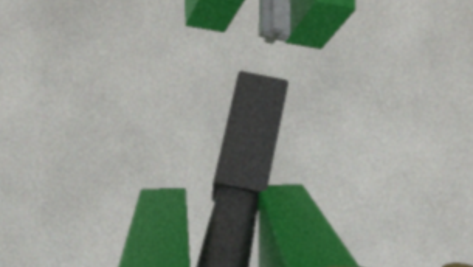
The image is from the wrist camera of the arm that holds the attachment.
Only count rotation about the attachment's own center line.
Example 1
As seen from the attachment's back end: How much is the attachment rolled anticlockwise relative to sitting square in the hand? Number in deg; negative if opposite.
-0.3
